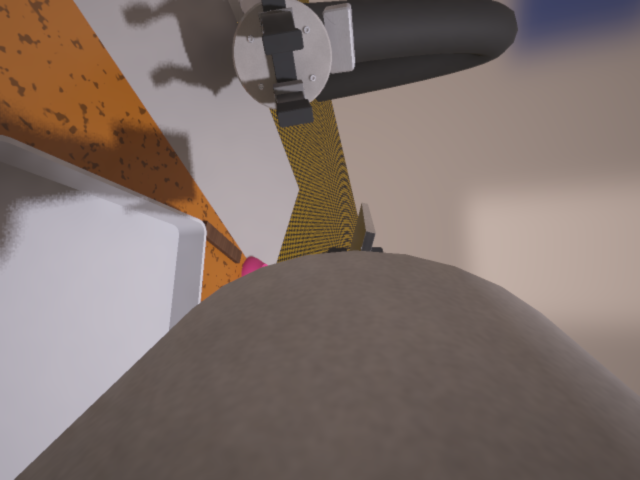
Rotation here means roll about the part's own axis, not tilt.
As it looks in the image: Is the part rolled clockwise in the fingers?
Yes
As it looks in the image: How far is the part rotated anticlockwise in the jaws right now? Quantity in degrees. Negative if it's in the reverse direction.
-14
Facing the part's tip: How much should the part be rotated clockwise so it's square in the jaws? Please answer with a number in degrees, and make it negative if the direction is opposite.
14
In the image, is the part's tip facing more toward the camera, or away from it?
Away
